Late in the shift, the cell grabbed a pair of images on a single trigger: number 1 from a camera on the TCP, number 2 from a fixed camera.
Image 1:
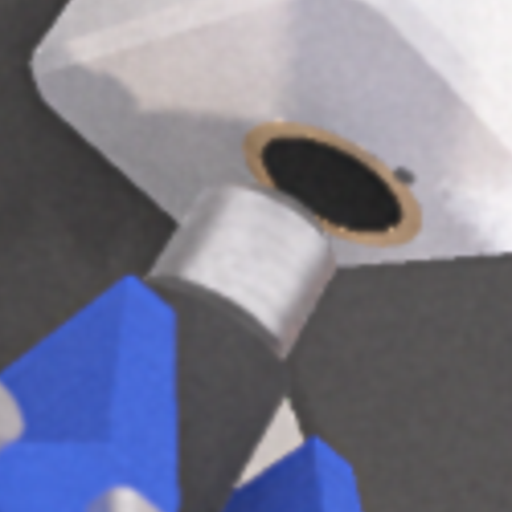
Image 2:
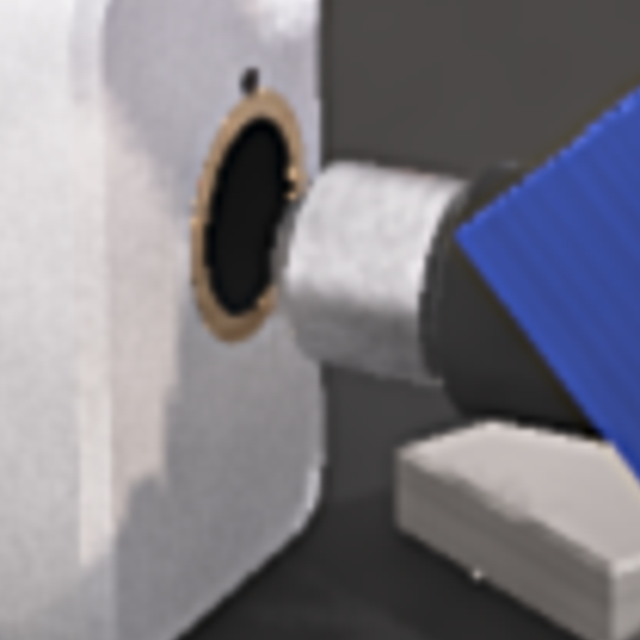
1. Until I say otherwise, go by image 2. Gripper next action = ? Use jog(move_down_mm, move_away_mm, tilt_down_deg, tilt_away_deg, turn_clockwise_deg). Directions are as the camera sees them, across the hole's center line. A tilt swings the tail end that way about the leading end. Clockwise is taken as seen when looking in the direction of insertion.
jog(-2.1, 2.1, 0, 0, 0)
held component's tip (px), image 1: (275, 216)
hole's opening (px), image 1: (331, 185)
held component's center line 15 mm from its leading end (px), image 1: (196, 351)
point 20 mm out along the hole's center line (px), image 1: (228, 364)
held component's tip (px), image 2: (303, 256)
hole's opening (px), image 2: (249, 215)
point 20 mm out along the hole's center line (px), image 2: (510, 261)
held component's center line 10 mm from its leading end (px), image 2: (435, 280)
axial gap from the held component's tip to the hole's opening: 6 mm
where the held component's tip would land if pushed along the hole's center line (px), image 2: (232, 243)
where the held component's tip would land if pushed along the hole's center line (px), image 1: (303, 168)
